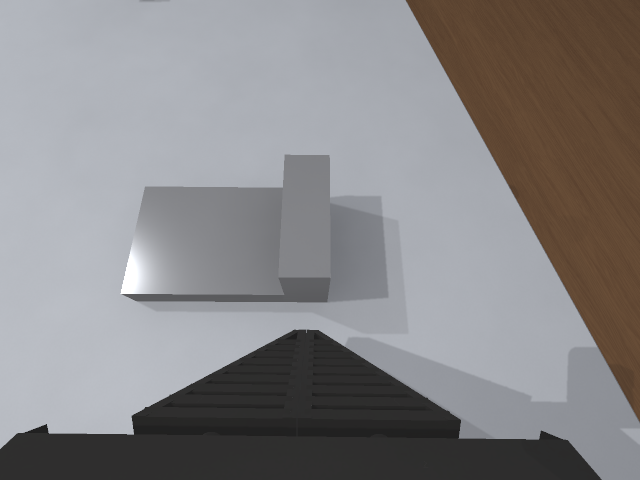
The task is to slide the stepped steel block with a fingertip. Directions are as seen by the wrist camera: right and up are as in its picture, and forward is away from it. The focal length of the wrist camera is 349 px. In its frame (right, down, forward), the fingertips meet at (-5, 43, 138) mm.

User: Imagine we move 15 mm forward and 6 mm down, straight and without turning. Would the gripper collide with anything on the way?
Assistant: No.

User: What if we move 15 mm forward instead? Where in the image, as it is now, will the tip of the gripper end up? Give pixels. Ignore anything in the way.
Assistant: (307, 337)
